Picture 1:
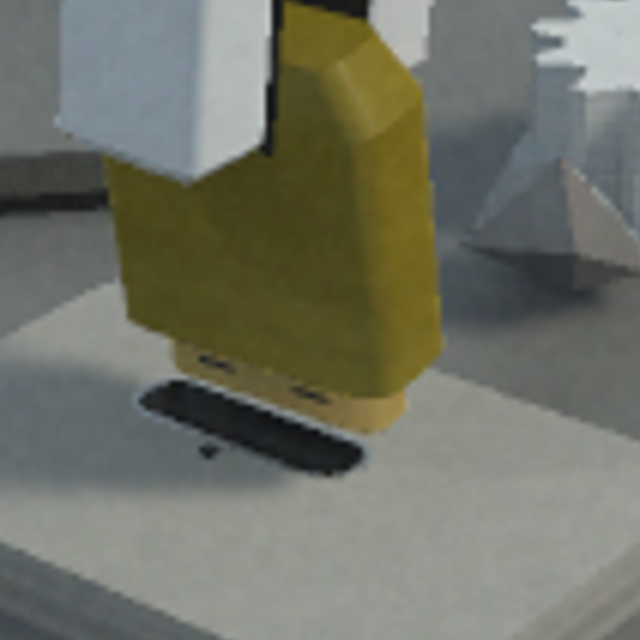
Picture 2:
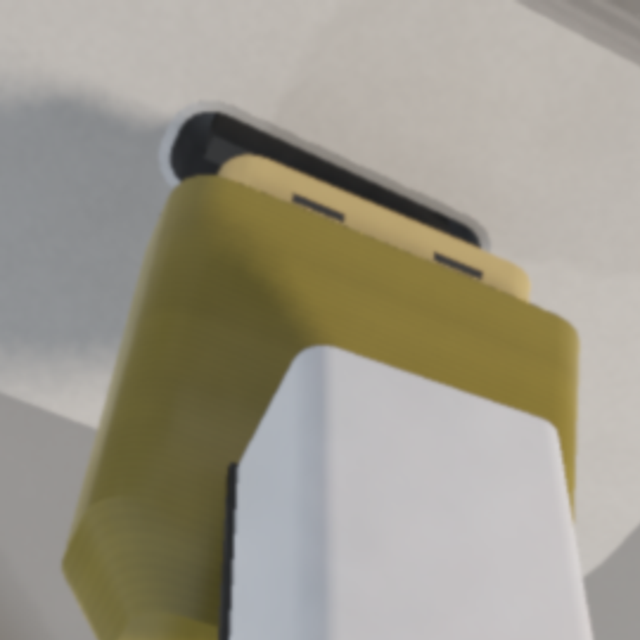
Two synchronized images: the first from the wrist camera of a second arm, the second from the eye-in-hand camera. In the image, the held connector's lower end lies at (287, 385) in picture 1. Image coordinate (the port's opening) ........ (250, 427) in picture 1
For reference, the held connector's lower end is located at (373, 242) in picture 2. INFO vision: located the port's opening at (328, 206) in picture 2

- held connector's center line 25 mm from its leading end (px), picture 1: (263, 172)
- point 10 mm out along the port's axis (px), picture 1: (249, 340)
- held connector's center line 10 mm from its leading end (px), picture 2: (359, 335)
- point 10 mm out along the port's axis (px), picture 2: (320, 281)
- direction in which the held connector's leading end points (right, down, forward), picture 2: [0.13, -0.84, 0.52]
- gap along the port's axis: 5.1 mm
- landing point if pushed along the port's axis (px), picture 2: (375, 205)
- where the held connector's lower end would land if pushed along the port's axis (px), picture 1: (288, 429)

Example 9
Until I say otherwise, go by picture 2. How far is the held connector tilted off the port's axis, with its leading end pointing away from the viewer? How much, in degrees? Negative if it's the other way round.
-8

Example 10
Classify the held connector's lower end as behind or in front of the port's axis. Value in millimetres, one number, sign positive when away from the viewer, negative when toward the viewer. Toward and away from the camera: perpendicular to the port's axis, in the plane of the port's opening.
-0.5

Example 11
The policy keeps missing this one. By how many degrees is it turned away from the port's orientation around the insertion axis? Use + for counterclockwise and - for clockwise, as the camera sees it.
2°

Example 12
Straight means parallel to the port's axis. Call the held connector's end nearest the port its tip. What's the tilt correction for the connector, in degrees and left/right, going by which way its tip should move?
3° left

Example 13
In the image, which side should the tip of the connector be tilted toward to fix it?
Left

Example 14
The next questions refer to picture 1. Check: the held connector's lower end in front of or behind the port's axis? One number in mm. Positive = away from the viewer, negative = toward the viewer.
-0.6
